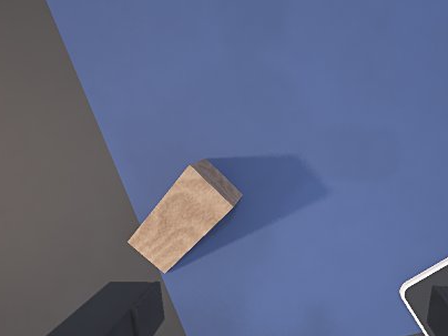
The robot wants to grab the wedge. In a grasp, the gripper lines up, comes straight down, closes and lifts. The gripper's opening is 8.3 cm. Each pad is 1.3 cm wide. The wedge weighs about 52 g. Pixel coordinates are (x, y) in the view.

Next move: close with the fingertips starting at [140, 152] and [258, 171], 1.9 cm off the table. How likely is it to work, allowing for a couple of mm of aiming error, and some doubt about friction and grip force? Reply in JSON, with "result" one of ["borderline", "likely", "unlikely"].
{"result": "unlikely"}
